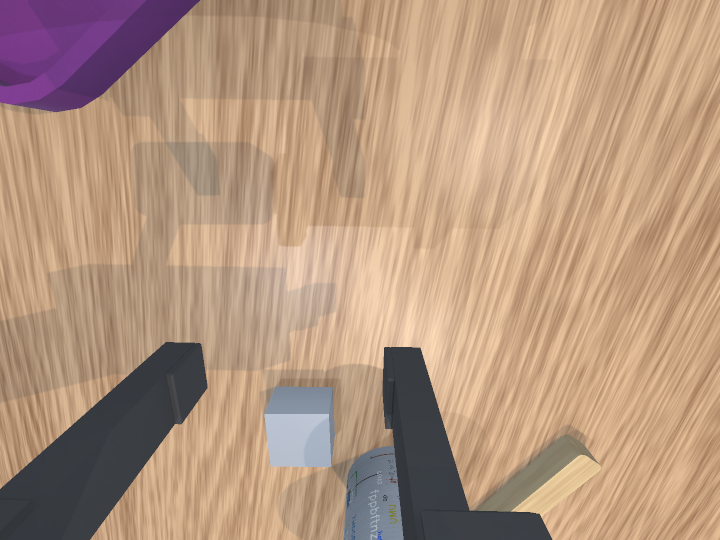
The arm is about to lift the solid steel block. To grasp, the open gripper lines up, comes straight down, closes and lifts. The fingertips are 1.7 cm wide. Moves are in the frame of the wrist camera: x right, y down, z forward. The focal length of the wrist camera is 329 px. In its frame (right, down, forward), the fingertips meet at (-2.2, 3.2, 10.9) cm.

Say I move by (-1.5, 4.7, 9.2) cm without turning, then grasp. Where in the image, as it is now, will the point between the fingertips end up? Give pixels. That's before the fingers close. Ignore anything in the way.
(299, 400)

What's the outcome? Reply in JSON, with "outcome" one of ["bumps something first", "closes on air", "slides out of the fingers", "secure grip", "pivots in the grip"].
{"outcome": "secure grip"}

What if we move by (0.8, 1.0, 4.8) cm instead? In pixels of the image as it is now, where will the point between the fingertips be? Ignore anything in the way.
(331, 359)

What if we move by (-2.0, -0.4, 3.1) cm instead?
(260, 337)
